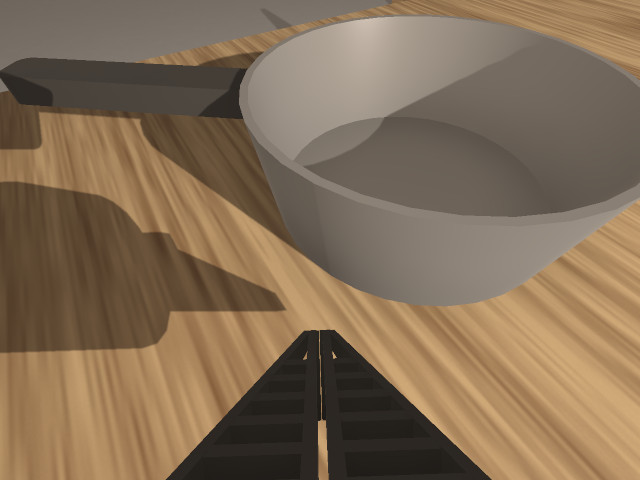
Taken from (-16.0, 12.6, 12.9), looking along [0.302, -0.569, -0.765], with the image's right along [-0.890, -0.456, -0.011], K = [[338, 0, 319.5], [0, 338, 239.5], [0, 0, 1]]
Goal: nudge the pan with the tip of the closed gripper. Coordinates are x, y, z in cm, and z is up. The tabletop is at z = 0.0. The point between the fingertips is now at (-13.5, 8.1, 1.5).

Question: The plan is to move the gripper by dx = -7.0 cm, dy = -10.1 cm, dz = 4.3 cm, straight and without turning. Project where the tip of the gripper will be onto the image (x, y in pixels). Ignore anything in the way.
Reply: (615, 135)

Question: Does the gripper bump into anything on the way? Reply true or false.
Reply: true
